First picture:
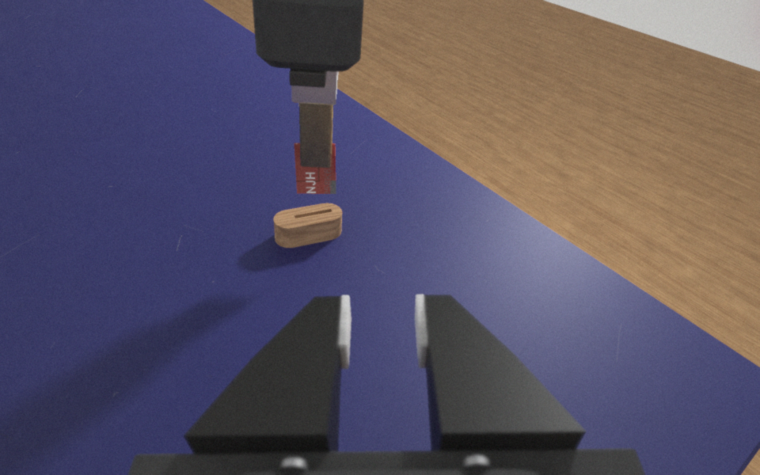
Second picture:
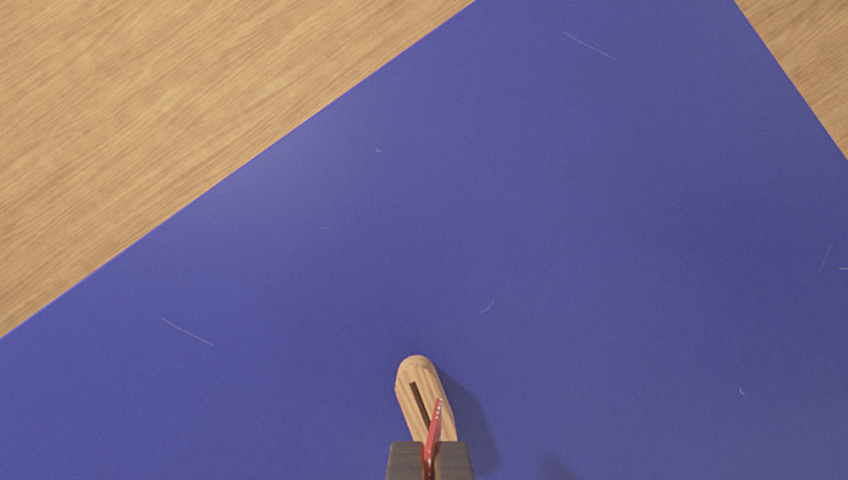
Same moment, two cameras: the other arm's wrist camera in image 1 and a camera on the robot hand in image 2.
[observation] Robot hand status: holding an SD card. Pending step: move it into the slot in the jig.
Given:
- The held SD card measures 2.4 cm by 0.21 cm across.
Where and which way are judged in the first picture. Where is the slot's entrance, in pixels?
(313, 213)
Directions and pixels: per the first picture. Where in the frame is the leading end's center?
(316, 193)
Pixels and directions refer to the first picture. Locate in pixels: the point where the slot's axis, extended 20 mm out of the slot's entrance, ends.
(313, 188)
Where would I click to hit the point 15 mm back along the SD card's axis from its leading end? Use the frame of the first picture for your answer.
(315, 170)
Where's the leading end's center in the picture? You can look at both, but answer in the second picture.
(439, 426)
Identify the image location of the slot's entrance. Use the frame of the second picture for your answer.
(421, 407)
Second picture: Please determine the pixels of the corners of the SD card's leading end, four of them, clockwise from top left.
(436, 397), (441, 398), (441, 455), (436, 455)
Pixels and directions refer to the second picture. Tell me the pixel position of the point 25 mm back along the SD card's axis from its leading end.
(430, 471)
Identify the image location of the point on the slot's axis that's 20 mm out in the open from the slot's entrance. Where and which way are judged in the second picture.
(421, 431)
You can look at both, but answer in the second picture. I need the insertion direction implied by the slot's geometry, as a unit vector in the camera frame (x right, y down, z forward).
[0.00, 0.00, 1.00]
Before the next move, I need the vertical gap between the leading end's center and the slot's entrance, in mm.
21 mm
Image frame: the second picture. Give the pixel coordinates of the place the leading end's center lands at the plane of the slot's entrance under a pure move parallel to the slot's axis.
(437, 401)
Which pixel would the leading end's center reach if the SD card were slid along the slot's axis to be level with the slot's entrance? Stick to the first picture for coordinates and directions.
(316, 220)
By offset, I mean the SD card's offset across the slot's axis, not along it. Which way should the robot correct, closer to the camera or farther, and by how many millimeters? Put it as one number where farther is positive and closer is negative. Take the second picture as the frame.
+2 mm
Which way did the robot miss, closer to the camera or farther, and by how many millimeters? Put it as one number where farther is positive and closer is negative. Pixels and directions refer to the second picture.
-2 mm
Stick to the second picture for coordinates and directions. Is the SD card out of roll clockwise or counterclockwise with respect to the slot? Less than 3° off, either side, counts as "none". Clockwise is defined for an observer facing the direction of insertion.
clockwise
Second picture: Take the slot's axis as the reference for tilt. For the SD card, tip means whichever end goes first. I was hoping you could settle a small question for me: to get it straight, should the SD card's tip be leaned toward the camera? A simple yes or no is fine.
No
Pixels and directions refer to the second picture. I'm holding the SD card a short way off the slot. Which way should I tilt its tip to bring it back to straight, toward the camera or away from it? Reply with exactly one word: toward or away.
away
